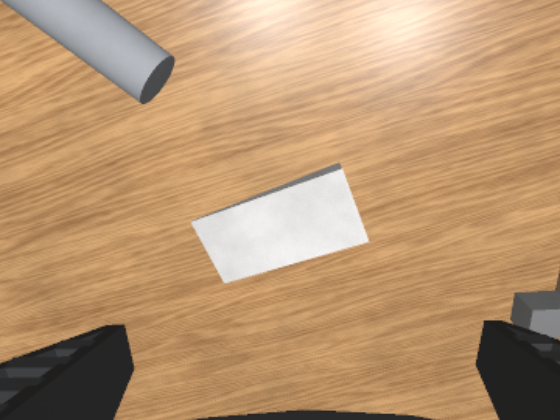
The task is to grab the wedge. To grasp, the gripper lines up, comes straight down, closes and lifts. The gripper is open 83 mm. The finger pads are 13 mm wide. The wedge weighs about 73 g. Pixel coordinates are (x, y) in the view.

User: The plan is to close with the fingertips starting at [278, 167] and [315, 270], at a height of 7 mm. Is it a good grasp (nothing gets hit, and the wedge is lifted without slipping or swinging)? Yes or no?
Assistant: Yes
